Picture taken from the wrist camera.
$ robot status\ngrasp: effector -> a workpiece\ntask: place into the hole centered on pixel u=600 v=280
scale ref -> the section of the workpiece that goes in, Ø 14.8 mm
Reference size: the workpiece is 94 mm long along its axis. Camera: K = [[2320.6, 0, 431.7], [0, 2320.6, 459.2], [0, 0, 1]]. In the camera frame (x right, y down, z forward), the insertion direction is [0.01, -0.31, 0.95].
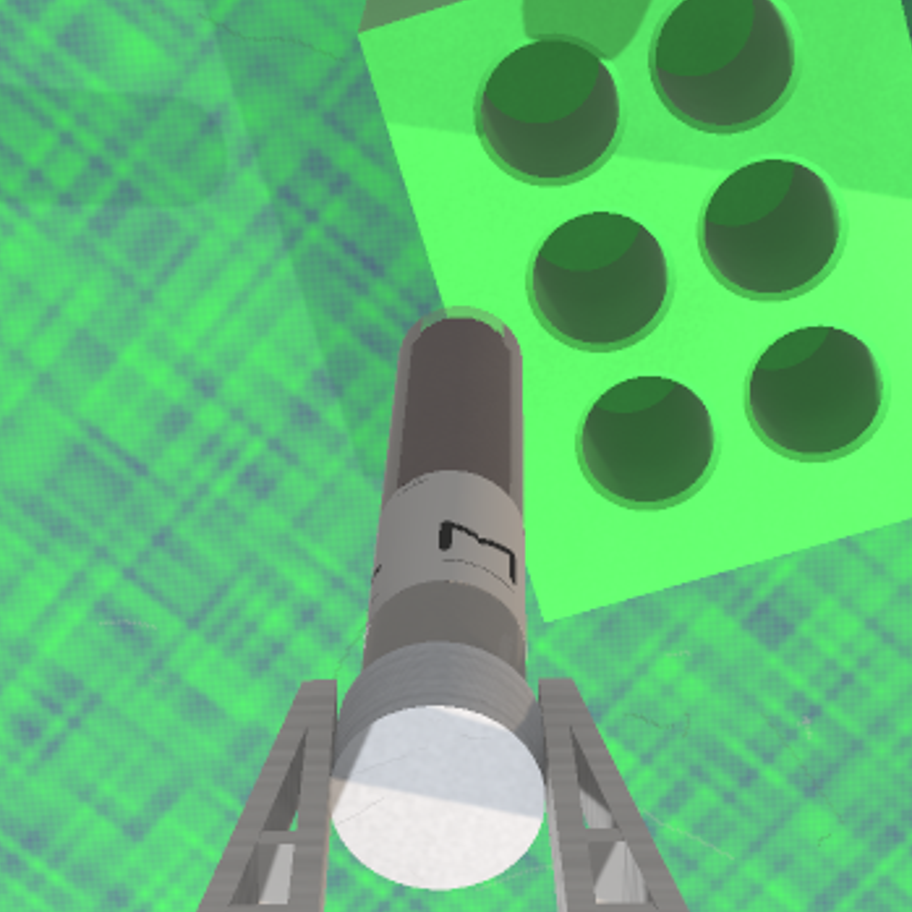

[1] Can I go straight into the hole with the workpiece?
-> Not yet. Tilt the workpiece's rear end 6.8° up in the image, pivoting on its tip. Move the workpiece 0.0181 m right and 0.0039 m up in the image. Then guide it straight in.
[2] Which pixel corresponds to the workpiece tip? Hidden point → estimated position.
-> [460, 360]
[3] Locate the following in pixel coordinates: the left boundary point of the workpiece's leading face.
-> [404, 360]
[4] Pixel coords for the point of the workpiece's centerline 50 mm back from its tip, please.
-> [450, 552]
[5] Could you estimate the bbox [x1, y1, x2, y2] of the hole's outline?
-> [533, 213, 668, 345]
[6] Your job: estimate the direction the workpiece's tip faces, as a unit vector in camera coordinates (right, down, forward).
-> [0.03, -0.42, 0.91]
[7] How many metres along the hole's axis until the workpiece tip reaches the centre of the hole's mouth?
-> Hard to tell from nearly end-on: roughly 0.0060 to 0.0370 m. A side view would settle it.
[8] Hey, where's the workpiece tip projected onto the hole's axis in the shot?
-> [614, 329]
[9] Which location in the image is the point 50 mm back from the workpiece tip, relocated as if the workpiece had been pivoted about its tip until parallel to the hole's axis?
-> [463, 496]
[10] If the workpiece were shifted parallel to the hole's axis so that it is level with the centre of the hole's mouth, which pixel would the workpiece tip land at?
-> [459, 309]
